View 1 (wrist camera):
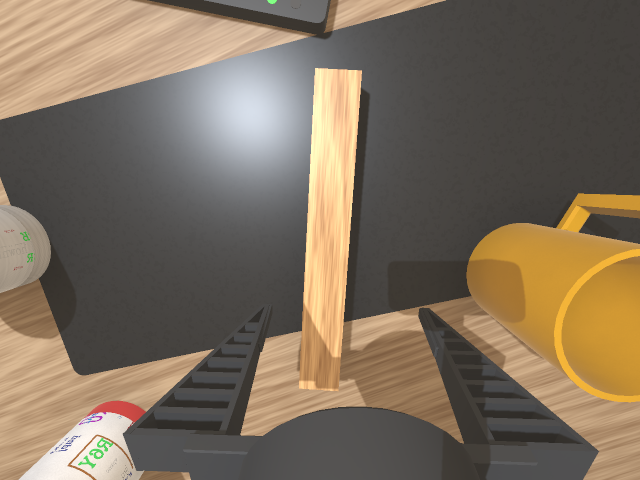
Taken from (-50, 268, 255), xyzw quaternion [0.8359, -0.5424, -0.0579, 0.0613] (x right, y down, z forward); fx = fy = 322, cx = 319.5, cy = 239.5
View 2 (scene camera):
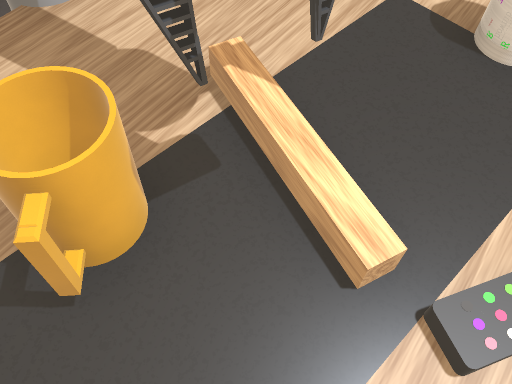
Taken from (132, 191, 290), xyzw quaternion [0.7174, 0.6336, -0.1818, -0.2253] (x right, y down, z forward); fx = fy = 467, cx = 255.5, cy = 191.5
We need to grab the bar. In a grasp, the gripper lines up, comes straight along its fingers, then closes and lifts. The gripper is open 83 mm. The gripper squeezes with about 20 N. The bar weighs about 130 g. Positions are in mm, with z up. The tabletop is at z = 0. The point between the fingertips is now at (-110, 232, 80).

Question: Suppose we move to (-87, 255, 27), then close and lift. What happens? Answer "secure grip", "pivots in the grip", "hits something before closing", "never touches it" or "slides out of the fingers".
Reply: secure grip

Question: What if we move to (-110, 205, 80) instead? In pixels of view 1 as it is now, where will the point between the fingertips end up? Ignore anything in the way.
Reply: (386, 328)

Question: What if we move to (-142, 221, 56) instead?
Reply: (337, 345)

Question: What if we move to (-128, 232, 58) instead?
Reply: (331, 321)

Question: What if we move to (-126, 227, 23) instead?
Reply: (337, 302)
